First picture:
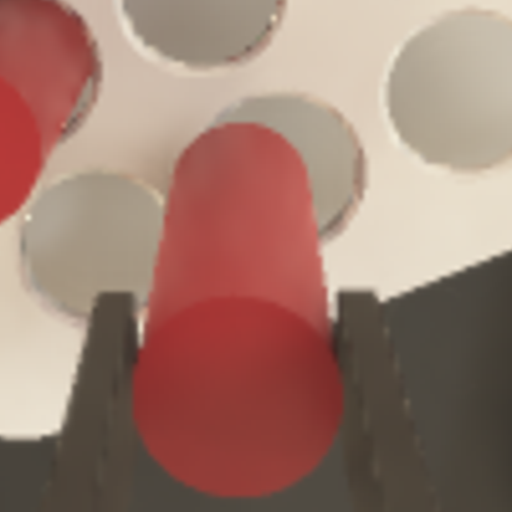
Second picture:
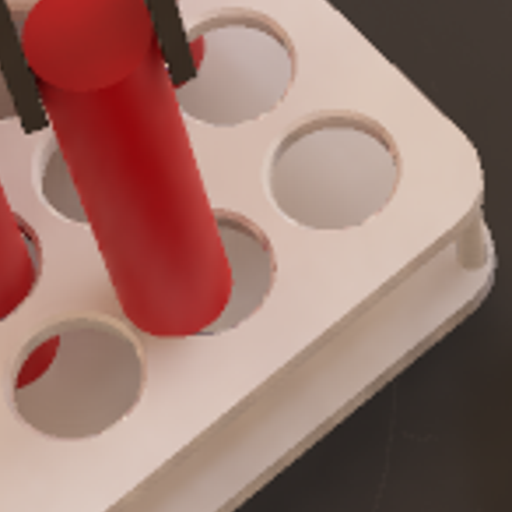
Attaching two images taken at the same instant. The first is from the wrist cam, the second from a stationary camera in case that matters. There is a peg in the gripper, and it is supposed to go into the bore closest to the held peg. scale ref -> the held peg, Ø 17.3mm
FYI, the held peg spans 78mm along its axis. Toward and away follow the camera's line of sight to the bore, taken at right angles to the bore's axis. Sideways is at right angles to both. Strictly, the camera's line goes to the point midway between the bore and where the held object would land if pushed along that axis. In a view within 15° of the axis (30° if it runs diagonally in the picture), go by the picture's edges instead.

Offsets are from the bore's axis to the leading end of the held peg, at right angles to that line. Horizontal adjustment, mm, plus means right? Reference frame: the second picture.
4.9 mm

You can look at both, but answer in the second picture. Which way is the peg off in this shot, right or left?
It's off to the left.

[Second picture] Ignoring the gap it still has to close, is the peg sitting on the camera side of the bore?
Yes
